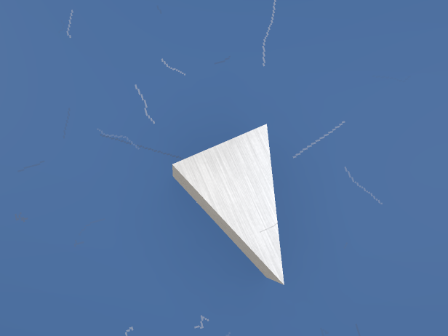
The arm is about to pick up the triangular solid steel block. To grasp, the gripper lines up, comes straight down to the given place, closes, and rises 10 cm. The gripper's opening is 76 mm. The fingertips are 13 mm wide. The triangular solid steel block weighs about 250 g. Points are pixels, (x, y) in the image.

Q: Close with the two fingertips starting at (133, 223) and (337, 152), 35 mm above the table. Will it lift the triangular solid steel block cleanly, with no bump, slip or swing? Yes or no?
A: No
